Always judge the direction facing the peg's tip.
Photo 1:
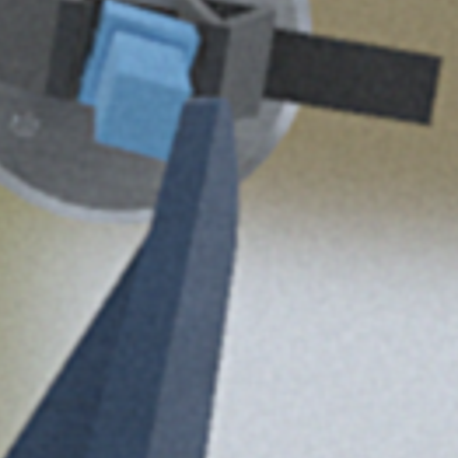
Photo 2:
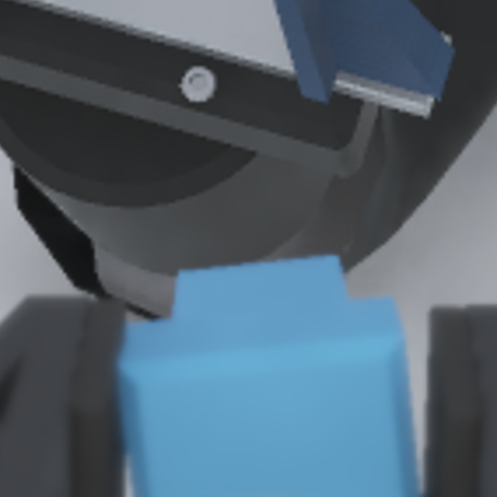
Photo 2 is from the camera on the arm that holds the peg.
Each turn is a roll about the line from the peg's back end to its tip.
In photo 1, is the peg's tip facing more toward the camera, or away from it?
Toward
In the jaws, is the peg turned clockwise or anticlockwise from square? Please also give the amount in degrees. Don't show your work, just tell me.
Clockwise, 7 degrees
